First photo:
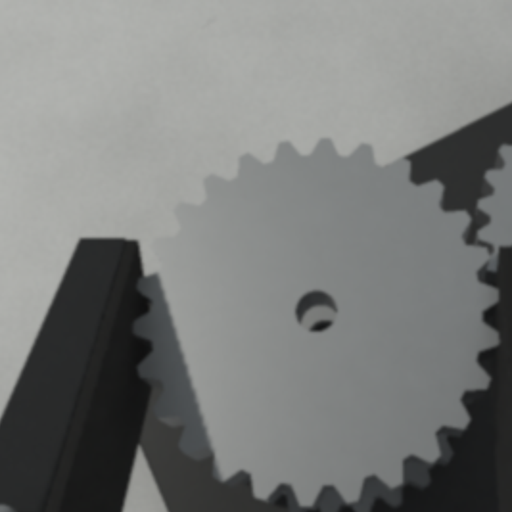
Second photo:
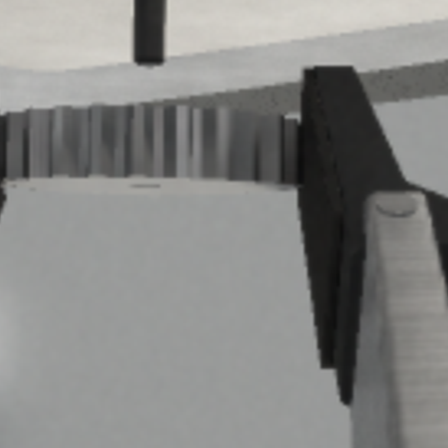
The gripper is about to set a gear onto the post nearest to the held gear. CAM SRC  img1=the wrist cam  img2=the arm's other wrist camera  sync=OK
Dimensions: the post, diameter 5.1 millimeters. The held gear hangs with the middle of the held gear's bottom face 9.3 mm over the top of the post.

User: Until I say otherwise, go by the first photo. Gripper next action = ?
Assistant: It's lined up and straight, so guide it straight on.
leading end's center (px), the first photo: [320, 325]
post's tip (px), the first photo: [324, 336]
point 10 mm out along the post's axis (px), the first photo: [320, 323]
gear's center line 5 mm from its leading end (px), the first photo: [318, 317]
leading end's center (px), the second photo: [147, 125]
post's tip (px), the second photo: [148, 64]
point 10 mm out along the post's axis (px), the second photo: [148, 130]
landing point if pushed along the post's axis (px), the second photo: [148, 64]
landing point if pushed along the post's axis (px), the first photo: [324, 337]
